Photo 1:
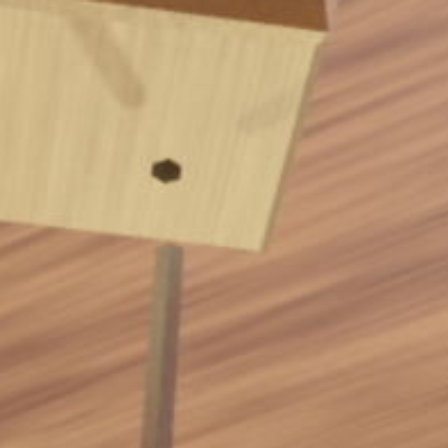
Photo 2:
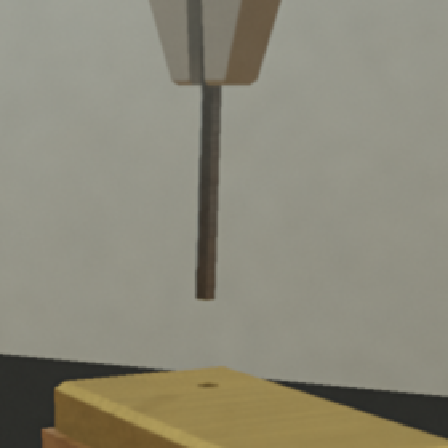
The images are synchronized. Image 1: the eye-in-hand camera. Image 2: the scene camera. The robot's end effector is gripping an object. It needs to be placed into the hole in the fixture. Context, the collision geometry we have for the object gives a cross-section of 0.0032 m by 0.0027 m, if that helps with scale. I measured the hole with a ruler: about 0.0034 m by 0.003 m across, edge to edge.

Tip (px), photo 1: (169, 253)
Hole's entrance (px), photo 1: (166, 171)
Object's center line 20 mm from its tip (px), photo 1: (159, 404)
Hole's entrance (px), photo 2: (207, 384)
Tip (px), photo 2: (205, 299)
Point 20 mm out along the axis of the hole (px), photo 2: (208, 247)
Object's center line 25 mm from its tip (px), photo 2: (210, 125)
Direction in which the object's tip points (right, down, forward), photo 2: [-0.02, 0.98, 0.17]
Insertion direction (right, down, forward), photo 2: [0.00, 0.99, 0.13]
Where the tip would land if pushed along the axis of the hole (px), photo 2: (204, 384)
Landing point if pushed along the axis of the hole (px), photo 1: (169, 168)
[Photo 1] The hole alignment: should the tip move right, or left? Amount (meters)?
0.000 m
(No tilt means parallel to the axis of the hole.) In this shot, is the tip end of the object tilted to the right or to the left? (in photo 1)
It's tilted to the right.
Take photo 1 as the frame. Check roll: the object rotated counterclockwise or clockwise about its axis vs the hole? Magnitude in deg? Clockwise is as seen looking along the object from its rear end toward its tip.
Counterclockwise, 8°
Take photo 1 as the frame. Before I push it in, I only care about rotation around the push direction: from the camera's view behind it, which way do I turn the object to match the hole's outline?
Clockwise
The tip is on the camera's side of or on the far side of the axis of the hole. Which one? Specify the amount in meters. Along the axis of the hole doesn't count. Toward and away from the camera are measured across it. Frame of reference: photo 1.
0.000 m
